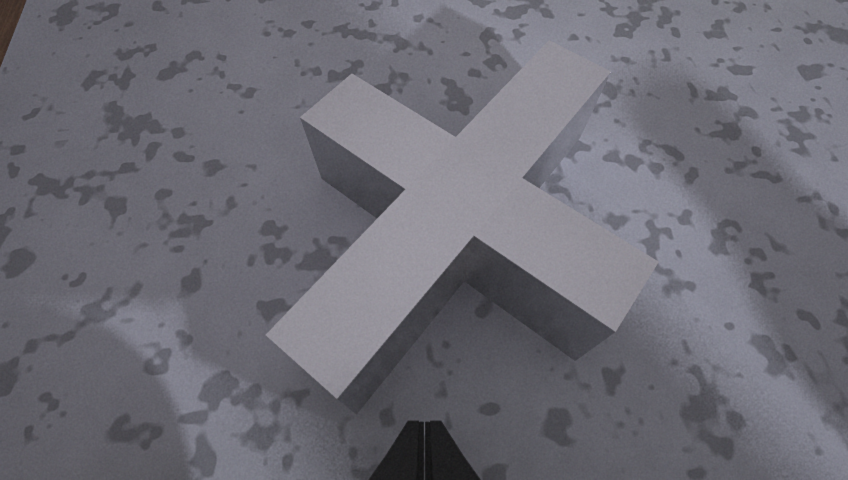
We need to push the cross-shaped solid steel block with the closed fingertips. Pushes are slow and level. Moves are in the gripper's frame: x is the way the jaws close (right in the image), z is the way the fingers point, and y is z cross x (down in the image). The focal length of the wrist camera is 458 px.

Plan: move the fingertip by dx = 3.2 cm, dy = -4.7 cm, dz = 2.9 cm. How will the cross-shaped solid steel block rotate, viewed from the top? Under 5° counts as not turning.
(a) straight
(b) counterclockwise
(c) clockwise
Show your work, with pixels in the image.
The push goes from (424, 442) to (525, 252).
In the image, it goes mostly up.
The center of mass is at (460, 212). Projected to the push's height, it's at (458, 228).
The push's line passes right of the center of mass.
Pushing up, right of the center of mass, turns it counterclockwise.
Answer: b
